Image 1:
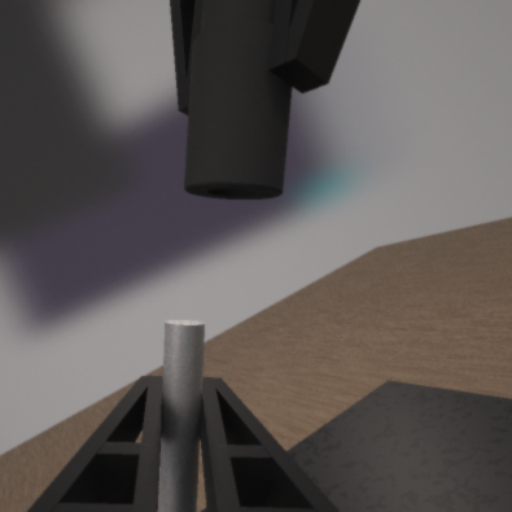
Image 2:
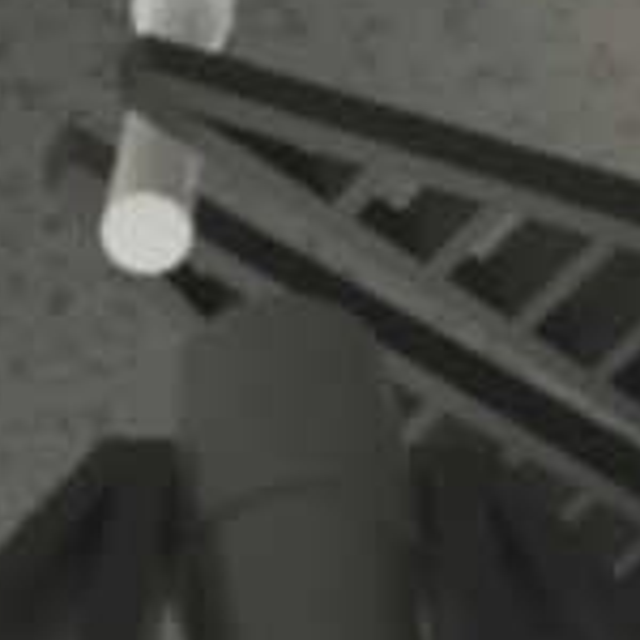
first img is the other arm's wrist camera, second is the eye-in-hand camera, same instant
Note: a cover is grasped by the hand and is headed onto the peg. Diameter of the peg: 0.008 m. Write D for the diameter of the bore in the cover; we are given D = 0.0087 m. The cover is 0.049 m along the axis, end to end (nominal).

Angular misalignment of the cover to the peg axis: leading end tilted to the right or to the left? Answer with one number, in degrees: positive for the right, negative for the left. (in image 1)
-1

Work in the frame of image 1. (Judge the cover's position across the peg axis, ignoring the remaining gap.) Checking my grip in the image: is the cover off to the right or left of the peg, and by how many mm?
Right, 7.7 mm

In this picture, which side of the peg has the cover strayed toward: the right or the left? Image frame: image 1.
It has strayed toward the right.

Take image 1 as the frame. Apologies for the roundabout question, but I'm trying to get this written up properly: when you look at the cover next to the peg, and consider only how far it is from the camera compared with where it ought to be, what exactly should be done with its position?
Move it farther from the camera

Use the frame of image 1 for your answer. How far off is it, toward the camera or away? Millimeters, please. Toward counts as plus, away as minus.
+9.6 mm

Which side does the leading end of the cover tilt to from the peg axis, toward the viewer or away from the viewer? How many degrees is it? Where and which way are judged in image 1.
1 degree away

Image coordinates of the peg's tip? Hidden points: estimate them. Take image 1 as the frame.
(184,322)

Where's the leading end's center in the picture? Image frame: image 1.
(232,193)

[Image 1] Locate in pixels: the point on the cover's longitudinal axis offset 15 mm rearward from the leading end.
(239,100)

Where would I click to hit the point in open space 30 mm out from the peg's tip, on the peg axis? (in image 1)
(191,167)

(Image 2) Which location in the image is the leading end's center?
(283,386)

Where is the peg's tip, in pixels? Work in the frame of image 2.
(146,233)

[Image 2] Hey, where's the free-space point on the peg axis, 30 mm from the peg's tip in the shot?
(115,420)

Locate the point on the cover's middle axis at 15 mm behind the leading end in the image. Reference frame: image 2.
(293,507)

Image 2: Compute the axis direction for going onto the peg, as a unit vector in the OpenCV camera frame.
[-0.04, -0.44, 0.90]

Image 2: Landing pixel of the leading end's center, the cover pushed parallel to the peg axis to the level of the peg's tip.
(279,245)

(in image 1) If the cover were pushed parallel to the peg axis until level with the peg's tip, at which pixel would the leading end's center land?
(225,331)
